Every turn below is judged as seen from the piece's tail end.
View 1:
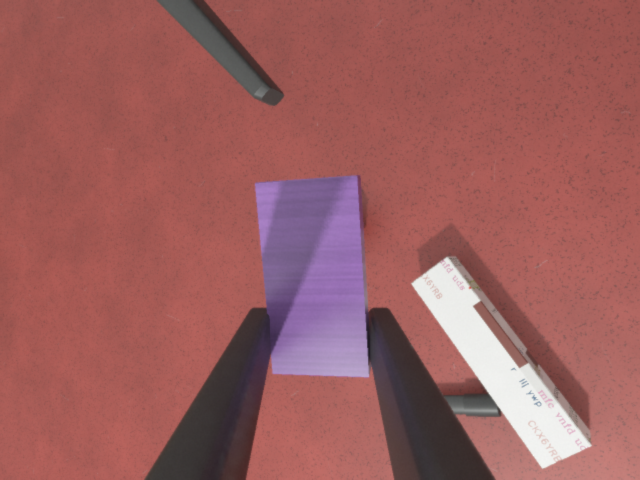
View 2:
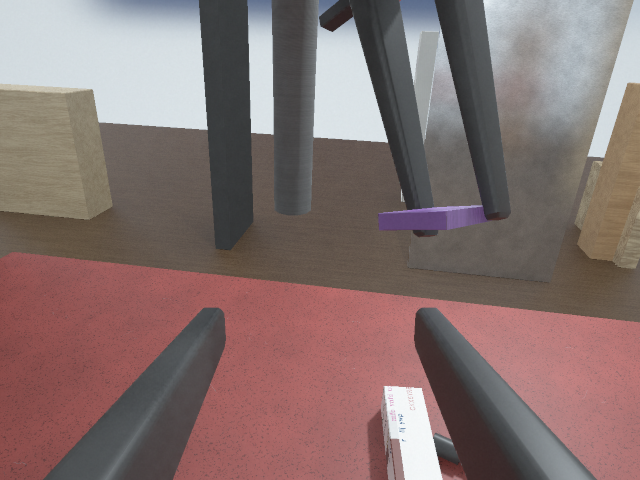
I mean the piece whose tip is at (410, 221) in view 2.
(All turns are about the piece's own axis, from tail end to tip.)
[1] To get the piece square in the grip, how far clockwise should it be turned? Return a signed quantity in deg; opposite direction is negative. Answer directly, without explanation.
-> 13
